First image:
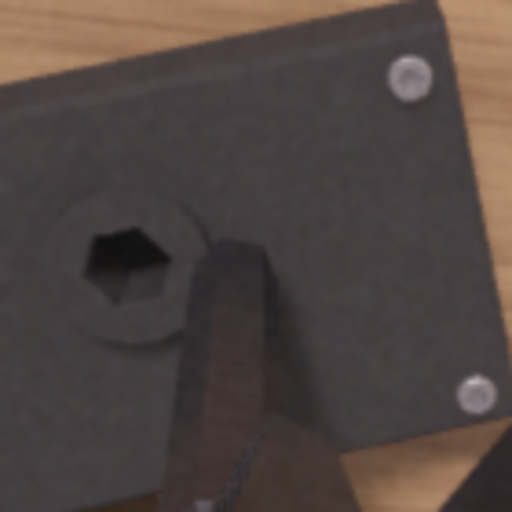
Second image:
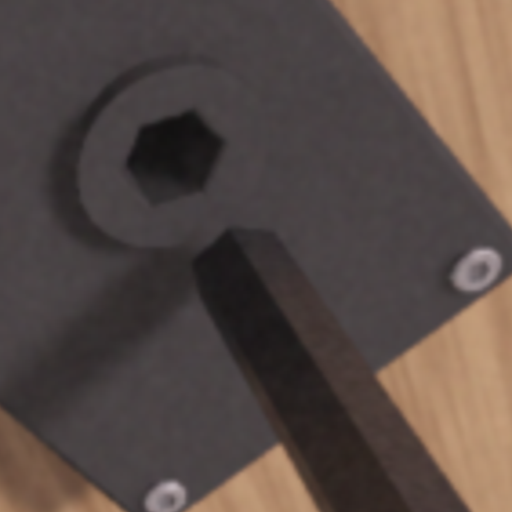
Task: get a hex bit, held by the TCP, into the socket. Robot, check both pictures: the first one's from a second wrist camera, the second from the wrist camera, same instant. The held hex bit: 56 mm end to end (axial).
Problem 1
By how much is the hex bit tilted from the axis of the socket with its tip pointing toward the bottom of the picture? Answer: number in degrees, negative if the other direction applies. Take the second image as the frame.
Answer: -2.5
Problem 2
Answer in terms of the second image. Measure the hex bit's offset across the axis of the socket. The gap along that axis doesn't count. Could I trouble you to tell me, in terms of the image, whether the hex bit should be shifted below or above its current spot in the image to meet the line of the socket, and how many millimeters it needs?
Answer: Above, 10 mm
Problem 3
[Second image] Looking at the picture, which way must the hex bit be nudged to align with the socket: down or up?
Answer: Up
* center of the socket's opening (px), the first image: [127, 269]
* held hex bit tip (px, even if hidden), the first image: [235, 273]
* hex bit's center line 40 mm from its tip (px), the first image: [225, 450]
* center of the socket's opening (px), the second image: [172, 160]
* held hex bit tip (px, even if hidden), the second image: [234, 263]
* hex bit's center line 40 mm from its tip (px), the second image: [380, 496]
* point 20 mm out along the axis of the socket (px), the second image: [229, 243]
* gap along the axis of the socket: 3 mm
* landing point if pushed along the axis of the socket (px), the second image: [226, 250]
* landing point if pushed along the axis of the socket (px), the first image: [237, 263]
